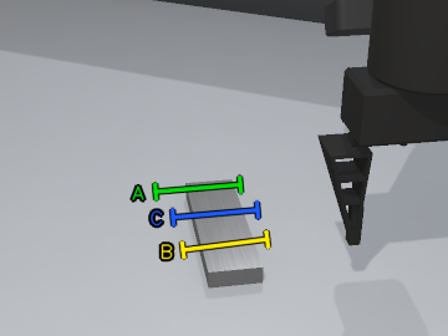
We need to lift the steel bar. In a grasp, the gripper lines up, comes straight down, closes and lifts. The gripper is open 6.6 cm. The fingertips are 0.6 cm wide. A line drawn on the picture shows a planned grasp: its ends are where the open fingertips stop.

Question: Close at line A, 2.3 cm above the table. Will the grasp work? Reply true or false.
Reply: false
